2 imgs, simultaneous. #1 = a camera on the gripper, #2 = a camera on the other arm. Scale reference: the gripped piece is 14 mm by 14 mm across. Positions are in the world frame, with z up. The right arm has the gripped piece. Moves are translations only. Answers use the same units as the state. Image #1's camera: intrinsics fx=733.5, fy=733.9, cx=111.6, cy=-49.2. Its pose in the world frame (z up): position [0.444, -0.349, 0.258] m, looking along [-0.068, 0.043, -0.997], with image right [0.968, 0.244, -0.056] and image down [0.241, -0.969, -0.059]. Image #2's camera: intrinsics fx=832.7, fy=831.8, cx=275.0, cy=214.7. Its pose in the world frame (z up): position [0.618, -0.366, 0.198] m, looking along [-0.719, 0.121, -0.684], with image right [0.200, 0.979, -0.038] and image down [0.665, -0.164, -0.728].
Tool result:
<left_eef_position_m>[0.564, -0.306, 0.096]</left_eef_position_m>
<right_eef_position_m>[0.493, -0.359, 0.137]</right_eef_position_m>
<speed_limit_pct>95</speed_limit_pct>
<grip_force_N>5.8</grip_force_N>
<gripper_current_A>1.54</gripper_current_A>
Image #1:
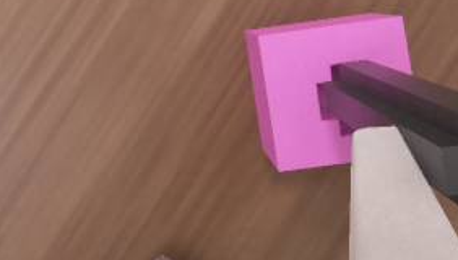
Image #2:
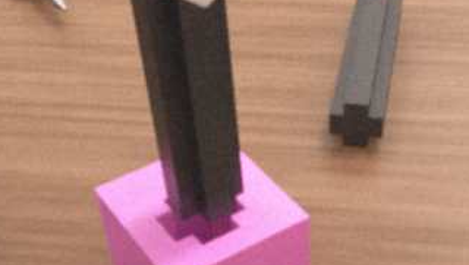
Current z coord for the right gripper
0.137 m
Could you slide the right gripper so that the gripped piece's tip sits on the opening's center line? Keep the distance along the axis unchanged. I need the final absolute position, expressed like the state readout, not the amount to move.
[0.494, -0.361, 0.137]
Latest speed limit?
95%
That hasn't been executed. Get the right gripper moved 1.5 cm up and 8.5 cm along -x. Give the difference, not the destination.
[-0.085, 0.000, 0.015]
